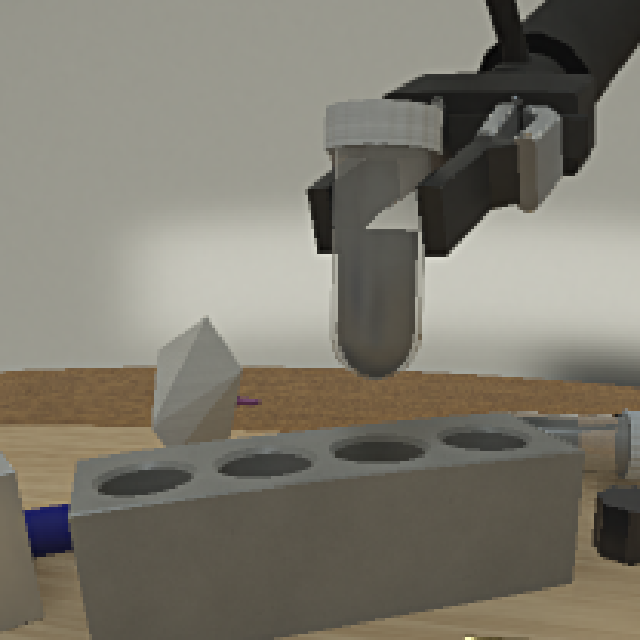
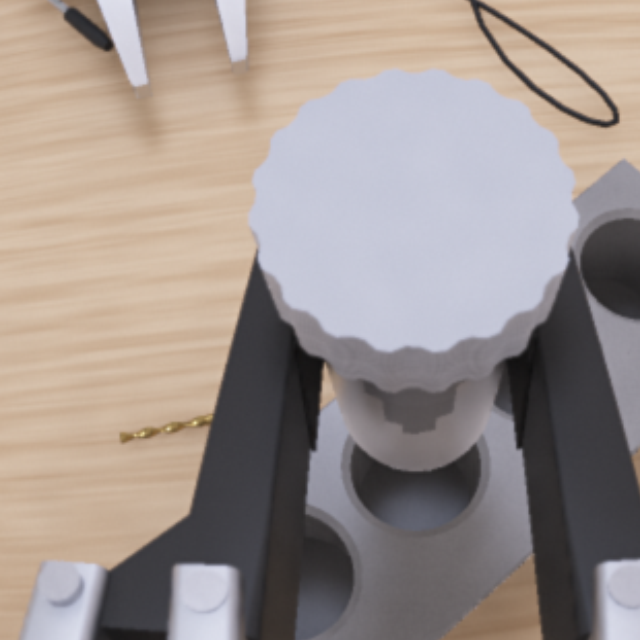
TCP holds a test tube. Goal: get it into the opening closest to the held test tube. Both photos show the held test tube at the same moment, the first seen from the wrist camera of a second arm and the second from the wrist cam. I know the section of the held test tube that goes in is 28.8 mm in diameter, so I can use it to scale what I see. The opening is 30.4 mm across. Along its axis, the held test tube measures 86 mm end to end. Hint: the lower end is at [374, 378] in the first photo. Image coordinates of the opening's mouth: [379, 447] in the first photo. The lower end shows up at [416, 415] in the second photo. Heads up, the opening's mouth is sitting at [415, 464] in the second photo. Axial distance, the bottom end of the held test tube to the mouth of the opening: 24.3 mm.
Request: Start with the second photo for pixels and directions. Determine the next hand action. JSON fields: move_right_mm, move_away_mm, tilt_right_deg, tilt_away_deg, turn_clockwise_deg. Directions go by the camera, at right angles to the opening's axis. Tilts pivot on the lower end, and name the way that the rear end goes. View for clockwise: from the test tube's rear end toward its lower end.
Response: {"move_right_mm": 0.4, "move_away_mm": -4.0, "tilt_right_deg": 1, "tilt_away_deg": 2, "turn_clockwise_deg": 0}
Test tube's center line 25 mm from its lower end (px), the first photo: [376, 301]
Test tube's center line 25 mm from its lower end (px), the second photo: [415, 376]
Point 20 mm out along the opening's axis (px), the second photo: [417, 440]
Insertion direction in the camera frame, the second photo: [0.00, 0.43, 0.90]
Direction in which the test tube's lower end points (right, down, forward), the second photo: [0.01, 0.39, 0.92]
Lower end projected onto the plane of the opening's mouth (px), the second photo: [414, 447]
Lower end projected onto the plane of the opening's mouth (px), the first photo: [375, 451]
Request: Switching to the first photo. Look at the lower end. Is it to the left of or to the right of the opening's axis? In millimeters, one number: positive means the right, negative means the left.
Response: -1.4
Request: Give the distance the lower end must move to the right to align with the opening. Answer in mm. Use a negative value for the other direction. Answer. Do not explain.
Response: 1.4
